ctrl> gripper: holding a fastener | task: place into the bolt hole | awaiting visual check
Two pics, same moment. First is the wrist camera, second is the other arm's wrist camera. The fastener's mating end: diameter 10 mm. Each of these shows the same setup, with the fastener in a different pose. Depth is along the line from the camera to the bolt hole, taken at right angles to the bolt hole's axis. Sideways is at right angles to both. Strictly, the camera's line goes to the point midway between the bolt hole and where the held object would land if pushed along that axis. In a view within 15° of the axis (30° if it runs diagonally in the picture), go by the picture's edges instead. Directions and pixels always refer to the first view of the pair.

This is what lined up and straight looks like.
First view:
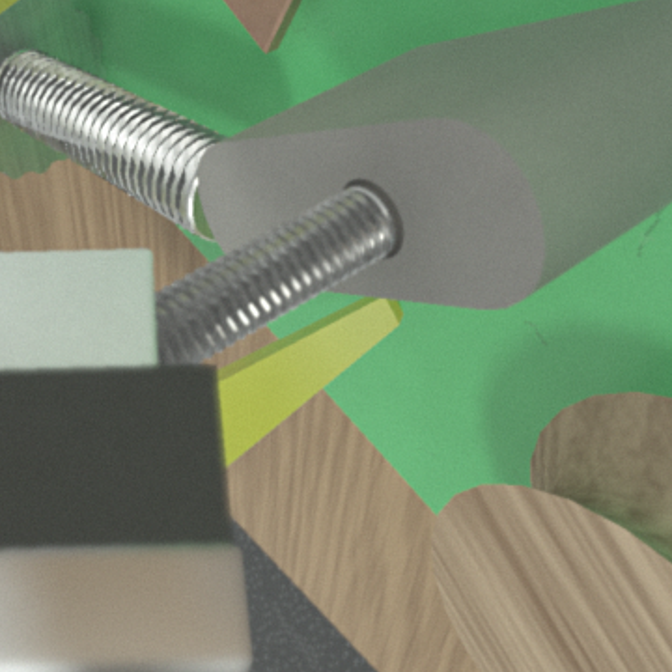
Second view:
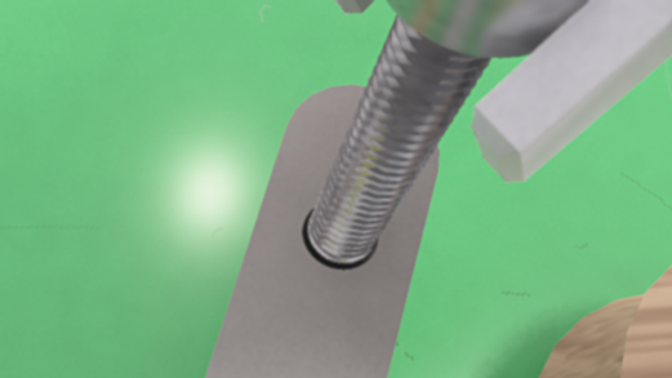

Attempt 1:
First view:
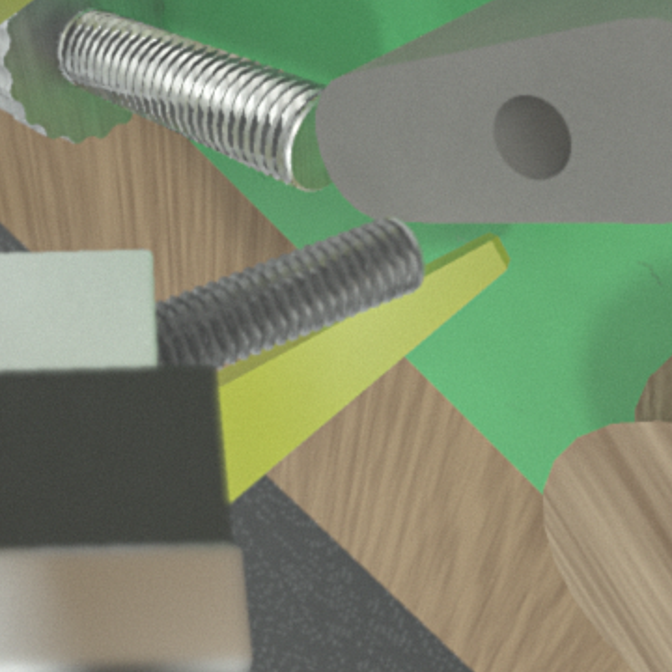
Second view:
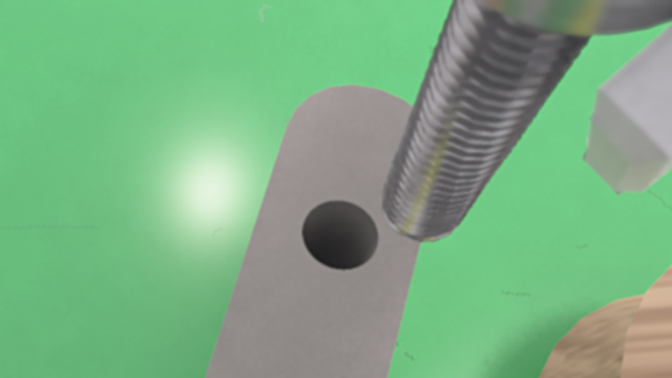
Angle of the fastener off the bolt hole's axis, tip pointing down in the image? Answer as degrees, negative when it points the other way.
9
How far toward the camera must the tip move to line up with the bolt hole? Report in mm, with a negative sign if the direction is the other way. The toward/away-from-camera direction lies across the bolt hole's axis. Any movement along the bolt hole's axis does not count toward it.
7
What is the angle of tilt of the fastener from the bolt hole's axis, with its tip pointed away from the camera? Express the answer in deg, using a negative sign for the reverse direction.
-7
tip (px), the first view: (401, 253)
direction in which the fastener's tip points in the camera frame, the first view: [0.90, -0.35, 0.25]

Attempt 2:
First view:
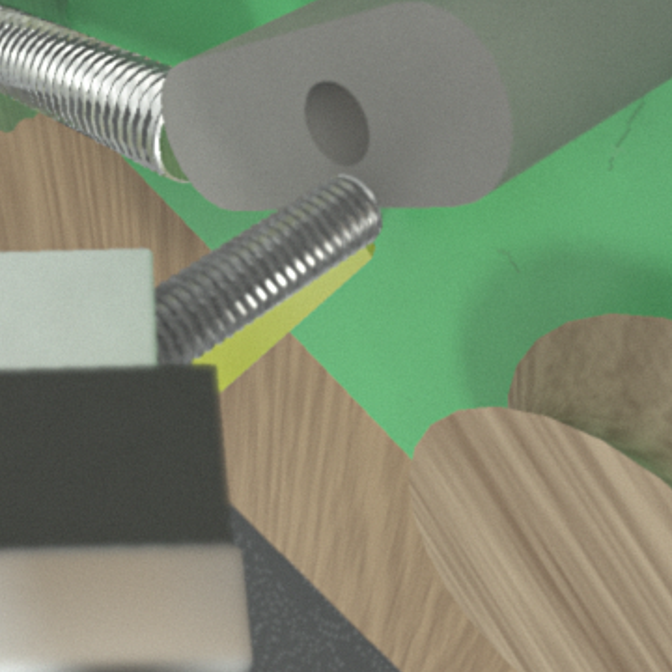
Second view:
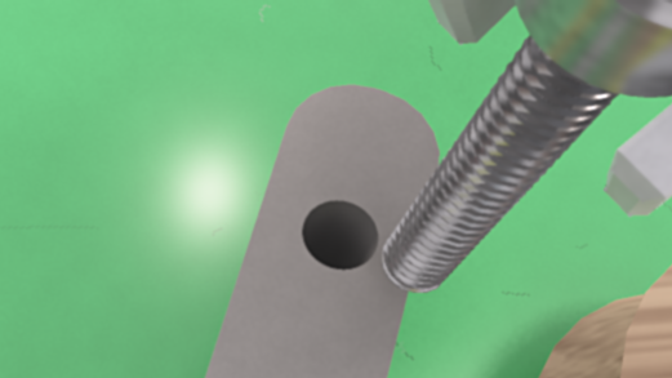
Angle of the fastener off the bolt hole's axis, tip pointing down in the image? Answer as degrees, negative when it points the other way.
-2
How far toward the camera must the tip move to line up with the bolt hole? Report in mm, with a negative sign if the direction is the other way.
4
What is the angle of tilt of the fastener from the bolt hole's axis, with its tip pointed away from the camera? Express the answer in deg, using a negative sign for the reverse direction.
1
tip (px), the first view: (354, 207)
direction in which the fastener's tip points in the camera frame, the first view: [0.77, -0.50, 0.39]

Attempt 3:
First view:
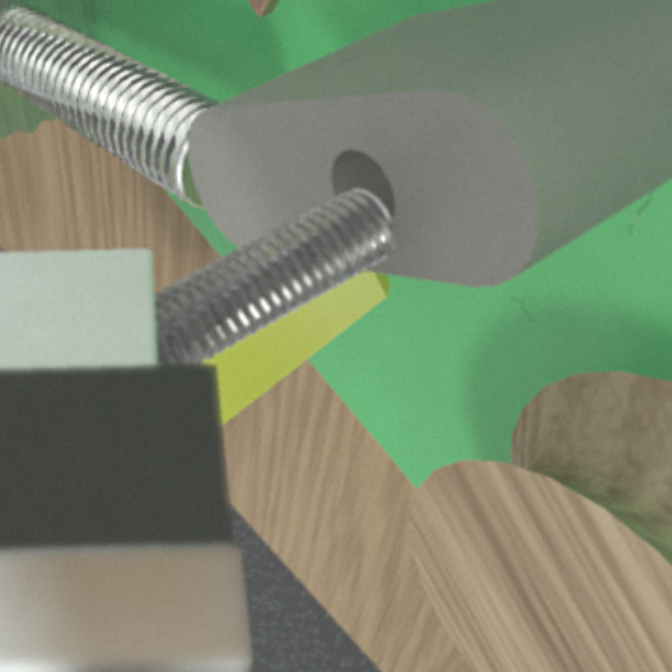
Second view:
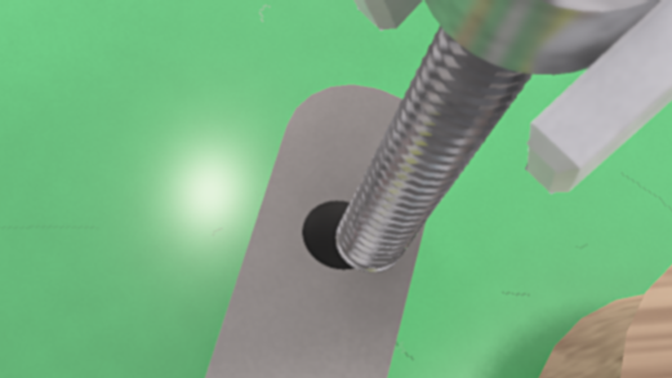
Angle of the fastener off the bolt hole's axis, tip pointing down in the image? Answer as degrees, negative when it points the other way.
0
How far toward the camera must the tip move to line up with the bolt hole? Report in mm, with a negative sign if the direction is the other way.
1
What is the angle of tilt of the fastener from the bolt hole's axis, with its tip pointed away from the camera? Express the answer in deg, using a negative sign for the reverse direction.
0
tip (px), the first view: (369, 222)
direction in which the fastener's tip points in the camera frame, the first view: [0.82, -0.45, 0.36]

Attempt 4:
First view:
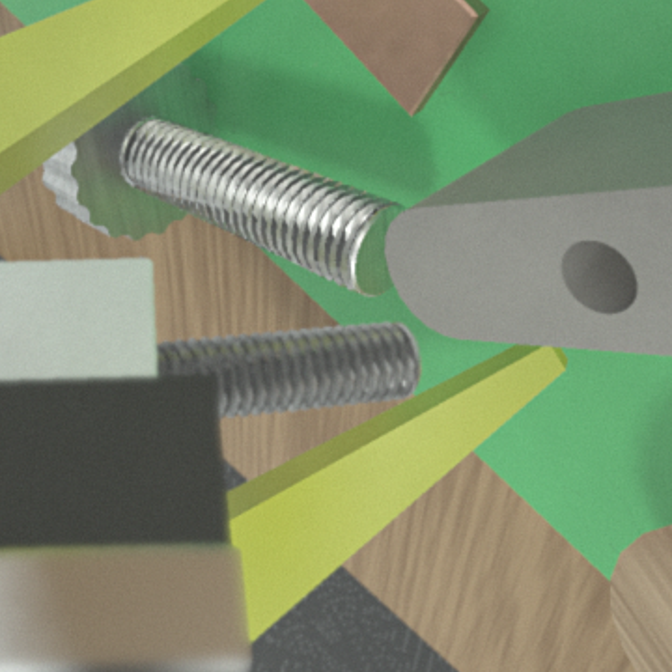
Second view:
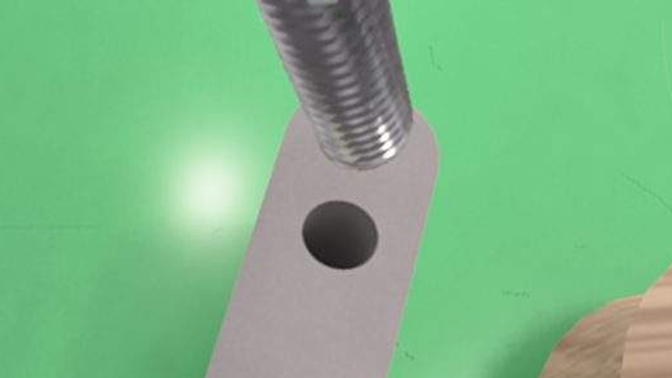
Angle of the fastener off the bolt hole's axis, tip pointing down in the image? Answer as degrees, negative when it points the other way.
25
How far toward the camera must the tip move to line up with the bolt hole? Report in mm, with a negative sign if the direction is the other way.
3
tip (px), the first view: (400, 360)
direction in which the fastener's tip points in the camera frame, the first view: [0.95, -0.08, 0.29]

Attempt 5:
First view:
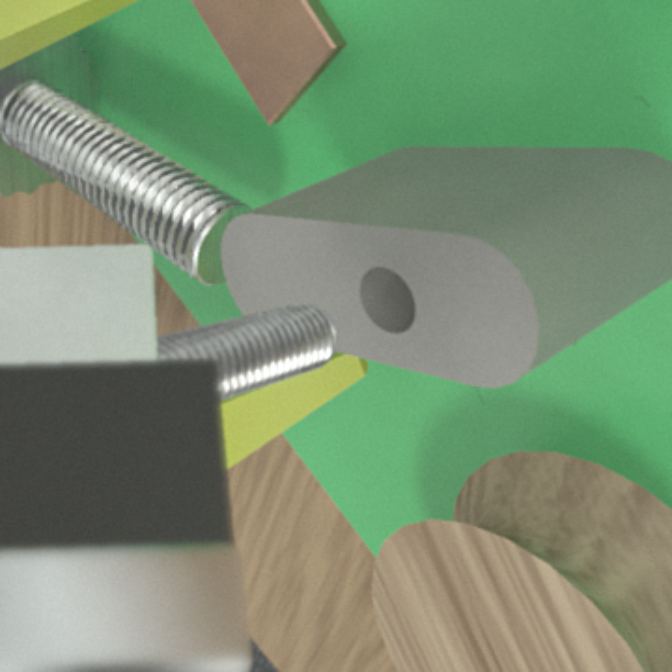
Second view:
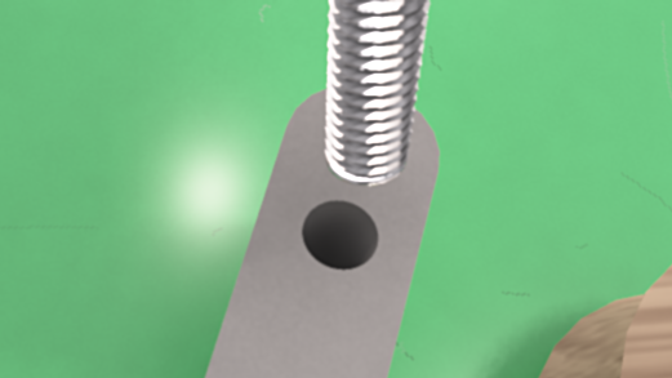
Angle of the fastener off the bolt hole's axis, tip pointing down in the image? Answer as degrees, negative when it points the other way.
7
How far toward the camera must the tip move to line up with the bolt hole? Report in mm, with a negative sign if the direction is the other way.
-1
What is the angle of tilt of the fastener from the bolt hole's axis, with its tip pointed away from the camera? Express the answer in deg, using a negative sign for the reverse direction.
18
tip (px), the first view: (309, 335)
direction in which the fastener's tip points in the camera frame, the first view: [0.69, -0.17, 0.70]
